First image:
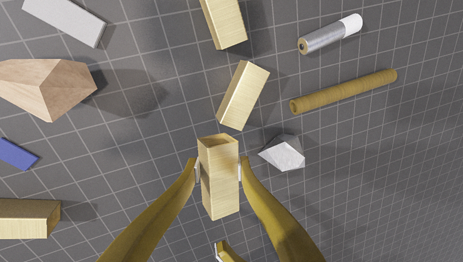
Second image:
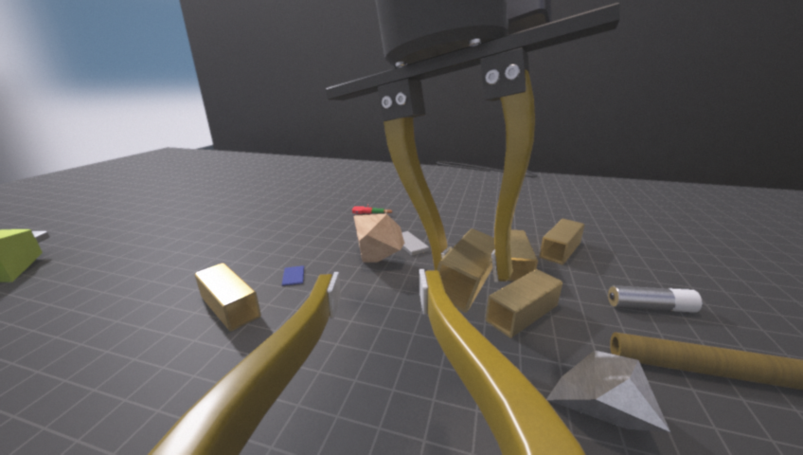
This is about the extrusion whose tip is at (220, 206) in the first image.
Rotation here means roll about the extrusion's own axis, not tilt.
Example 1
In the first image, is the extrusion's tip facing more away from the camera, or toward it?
Away

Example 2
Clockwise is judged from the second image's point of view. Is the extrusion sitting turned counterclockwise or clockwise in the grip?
Clockwise
